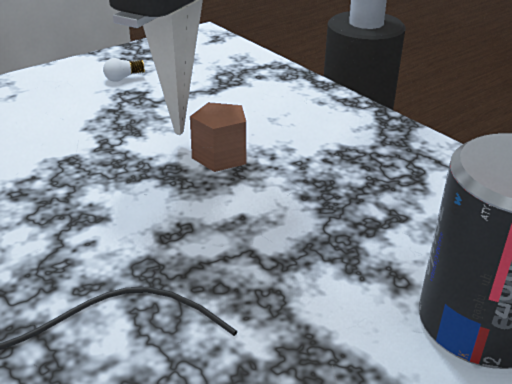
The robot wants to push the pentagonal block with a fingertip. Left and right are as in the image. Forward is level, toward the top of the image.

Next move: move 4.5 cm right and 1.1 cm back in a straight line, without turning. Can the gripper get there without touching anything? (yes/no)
no
